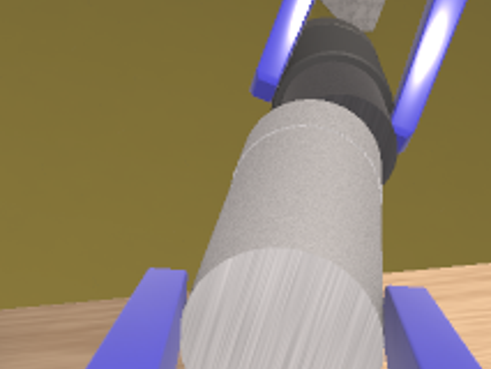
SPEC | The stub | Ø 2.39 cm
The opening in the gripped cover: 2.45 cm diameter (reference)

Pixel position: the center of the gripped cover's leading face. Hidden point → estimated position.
[310, 166]
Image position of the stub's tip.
[339, 150]
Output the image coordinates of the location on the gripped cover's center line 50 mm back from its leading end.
[296, 247]
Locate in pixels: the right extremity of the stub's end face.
[397, 142]
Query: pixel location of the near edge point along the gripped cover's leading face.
[301, 99]
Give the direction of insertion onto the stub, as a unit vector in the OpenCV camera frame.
[0.12, -0.24, 0.96]
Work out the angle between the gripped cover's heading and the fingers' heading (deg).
5°
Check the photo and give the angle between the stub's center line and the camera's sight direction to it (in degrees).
16°
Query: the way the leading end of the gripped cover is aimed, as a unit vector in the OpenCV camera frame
[0.19, -0.24, 0.95]
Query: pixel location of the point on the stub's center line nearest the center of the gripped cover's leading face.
[339, 151]
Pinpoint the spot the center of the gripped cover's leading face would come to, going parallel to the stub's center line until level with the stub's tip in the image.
[310, 165]
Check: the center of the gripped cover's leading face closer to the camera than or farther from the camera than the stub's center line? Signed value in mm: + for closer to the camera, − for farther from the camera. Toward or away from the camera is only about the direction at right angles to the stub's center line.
-2
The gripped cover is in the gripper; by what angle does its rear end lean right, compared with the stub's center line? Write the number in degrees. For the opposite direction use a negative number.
-4
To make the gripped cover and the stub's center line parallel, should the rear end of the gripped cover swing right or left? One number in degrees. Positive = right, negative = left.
+4
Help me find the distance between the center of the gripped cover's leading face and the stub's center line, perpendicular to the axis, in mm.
7 mm
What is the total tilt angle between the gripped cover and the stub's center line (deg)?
4°
